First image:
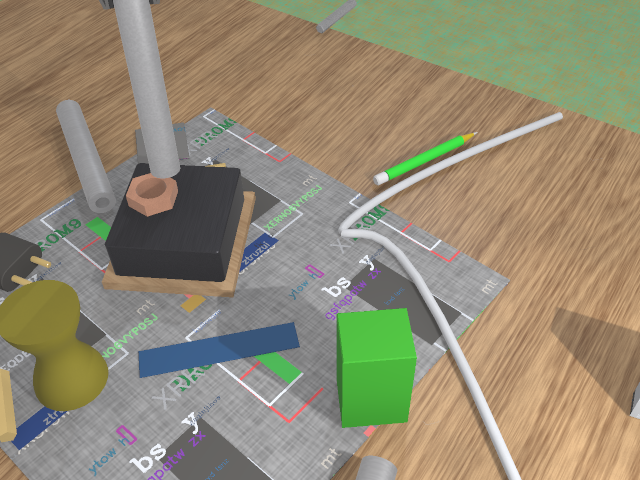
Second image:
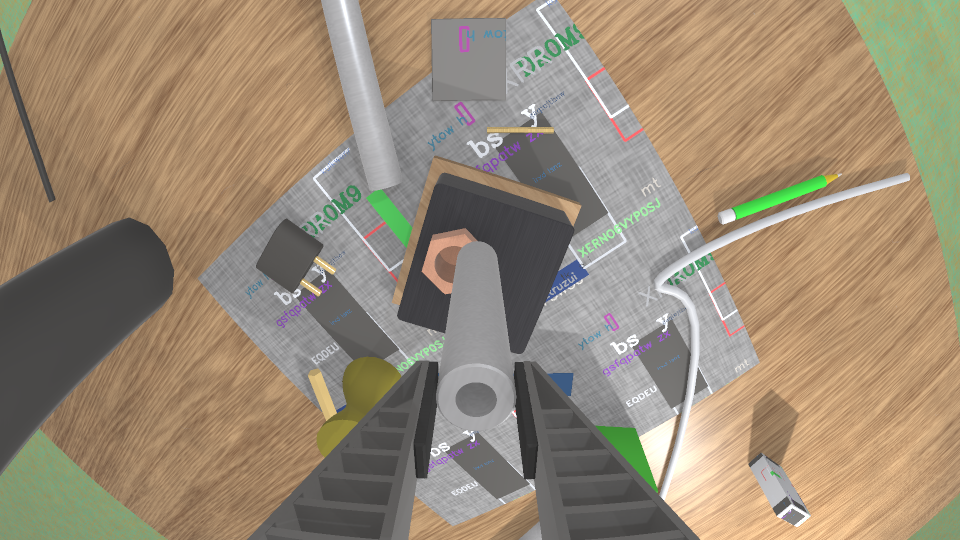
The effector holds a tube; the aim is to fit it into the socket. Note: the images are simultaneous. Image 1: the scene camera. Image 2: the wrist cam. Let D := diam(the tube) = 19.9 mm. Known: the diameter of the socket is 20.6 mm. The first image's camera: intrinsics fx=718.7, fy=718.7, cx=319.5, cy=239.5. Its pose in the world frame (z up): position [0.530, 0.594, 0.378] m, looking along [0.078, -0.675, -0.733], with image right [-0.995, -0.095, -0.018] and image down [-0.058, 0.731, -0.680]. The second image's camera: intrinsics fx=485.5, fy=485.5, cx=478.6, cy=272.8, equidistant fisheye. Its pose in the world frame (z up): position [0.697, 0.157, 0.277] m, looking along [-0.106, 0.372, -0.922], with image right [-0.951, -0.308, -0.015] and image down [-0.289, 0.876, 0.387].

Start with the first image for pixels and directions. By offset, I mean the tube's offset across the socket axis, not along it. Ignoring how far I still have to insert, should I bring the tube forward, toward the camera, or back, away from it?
I should bring it forward.

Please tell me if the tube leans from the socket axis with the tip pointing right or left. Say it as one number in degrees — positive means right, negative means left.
-1.4

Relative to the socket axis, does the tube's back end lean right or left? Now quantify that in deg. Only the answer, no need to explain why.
right, 1.4 degrees

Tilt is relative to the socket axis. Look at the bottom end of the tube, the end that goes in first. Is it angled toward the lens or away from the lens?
toward

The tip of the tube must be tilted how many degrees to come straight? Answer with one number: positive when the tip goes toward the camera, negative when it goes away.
-5.5°
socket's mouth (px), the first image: (151, 188)
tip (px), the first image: (165, 169)
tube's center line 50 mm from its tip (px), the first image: (152, 105)
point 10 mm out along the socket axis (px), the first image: (148, 177)
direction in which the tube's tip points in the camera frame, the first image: [0.02, 0.75, 0.66]
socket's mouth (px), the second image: (454, 265)
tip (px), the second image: (477, 261)
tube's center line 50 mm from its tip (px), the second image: (476, 295)
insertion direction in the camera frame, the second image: [0.01, -0.39, 0.92]
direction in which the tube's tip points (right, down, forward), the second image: [0.00, -0.29, 0.96]
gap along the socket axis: 9.2 mm
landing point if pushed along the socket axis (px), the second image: (477, 254)
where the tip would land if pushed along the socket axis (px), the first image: (167, 179)

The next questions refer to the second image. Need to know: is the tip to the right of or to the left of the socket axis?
right

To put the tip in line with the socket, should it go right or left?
left
